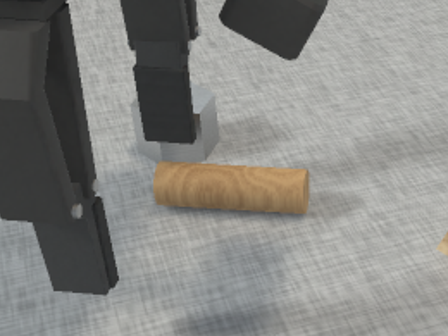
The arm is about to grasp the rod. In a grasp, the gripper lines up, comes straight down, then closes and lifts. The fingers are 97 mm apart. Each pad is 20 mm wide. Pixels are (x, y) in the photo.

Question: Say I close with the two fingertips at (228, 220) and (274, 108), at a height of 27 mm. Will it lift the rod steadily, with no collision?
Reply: No
